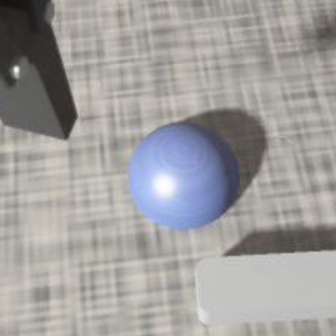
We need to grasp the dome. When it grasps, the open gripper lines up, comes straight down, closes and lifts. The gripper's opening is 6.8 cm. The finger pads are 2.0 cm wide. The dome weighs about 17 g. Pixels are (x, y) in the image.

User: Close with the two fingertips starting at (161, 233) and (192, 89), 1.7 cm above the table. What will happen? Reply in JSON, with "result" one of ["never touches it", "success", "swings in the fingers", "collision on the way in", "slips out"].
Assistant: {"result": "slips out"}
